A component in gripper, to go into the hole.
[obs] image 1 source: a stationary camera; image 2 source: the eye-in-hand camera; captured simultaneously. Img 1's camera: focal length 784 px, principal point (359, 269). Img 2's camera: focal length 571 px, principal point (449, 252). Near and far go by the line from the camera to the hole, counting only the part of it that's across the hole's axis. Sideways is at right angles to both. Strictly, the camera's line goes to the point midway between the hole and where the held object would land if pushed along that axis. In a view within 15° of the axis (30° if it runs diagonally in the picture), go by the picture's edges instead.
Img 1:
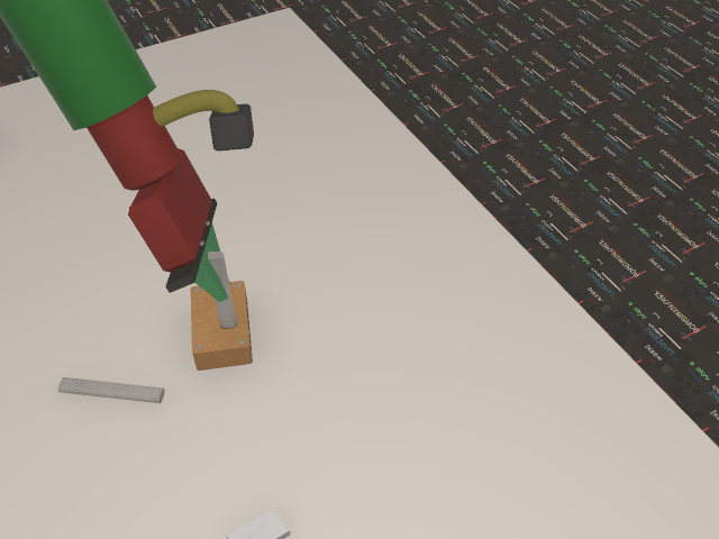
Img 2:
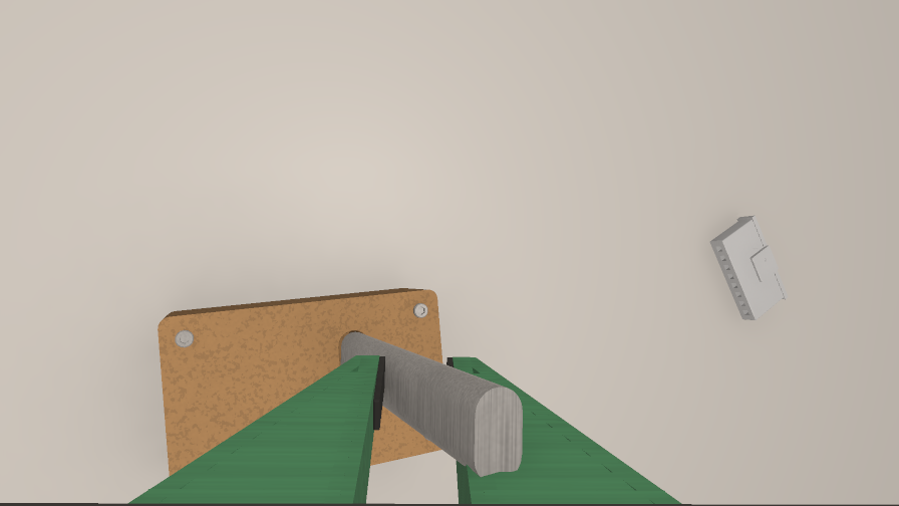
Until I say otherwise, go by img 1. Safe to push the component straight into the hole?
No. Roll the component 6 degrees counterclockwise, as seen from its rear end. Then guide it straight in.
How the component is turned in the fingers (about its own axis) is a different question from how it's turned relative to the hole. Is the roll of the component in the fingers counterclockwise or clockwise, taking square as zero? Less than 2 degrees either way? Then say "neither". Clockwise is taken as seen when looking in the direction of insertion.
neither
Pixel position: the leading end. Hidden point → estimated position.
(228, 324)
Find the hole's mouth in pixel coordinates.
(228, 324)
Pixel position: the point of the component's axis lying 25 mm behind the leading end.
(224, 304)
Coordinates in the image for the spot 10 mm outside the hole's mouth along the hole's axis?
(226, 316)
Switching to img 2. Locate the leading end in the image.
(354, 356)
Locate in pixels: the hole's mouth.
(354, 356)
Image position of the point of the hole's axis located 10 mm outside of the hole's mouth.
(364, 361)
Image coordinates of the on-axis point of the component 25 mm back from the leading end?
(381, 370)
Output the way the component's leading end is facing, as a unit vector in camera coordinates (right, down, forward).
[-0.39, 0.04, 0.92]
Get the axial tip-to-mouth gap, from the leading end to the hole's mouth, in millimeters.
0.3
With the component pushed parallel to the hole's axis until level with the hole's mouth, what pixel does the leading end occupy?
(354, 356)
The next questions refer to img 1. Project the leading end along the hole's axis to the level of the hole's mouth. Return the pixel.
(228, 324)
